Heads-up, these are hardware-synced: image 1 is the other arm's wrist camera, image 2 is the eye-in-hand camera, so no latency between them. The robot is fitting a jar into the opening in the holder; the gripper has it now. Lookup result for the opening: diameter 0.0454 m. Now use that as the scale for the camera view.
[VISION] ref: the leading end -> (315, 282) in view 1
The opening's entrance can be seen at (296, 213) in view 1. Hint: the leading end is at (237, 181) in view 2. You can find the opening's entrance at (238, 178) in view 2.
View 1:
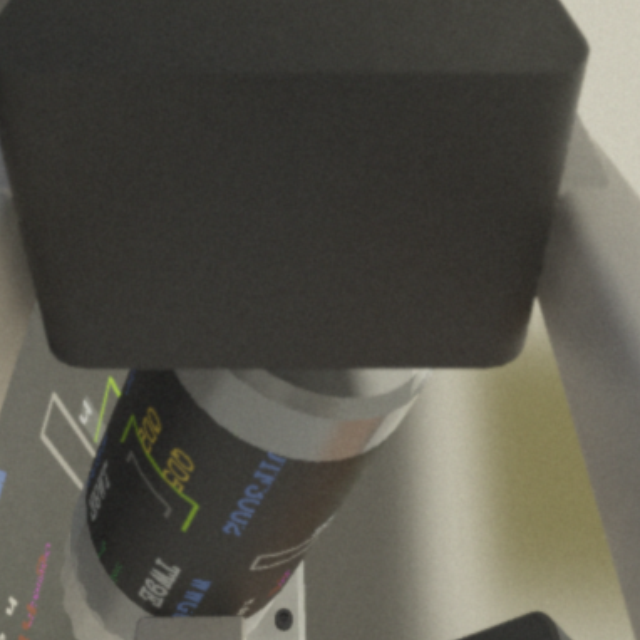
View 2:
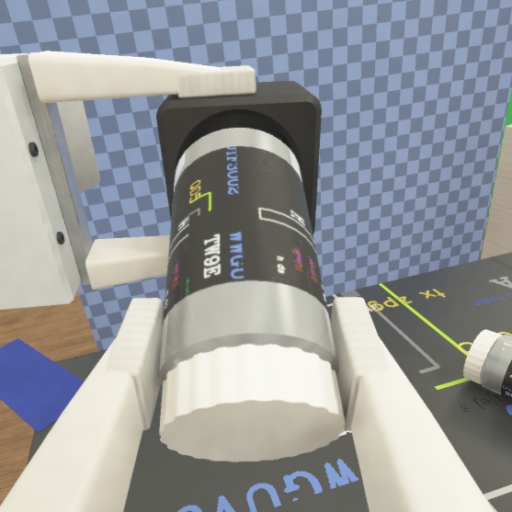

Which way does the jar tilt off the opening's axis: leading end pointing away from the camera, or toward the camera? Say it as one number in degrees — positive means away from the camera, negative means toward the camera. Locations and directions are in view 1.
1
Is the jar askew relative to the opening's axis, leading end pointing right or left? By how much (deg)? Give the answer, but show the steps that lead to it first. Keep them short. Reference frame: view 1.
Leading end at (315, 282)
50 mm back along its center line: (219, 460)
If it were straight, that would be at (312, 467)
The difference has a component of 92.5 px left
At about 5.25 px/mm, that's 92.5 / 5.25 = 17.6 mm
Its rear end leans asin(17.6 / 50) = 21° that way, so its leading end points right
So: 21° right
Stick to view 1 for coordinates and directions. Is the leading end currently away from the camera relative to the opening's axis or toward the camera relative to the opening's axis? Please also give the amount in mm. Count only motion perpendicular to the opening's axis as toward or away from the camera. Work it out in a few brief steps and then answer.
View 1: leading end at (315, 282), opening at (296, 213)
View 2: leading end at (237, 181), opening at (238, 178)
Let g be the gap along the axis, d the offset away from view 1's camera, and s the offset to the right in view 1
s ≈ 3.1 mm
In view 1 it looks 10.6 mm out along the axis: 0.74 g - 0.67 d + 0.01 s = 10.6
In view 2 it looks -0.5 mm across the axis (right is positive): 1.0 d + 0.05 s = -0.5
Solving: g = 13.7 mm, d = -0.7 mm
So: 0.7 mm toward
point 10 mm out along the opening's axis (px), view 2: (239, 186)
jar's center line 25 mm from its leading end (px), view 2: (240, 231)
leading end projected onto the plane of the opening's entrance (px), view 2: (236, 170)
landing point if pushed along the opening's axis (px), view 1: (316, 217)
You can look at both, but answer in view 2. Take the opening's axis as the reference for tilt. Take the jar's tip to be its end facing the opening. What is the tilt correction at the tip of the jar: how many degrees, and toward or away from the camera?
21° away from the camera
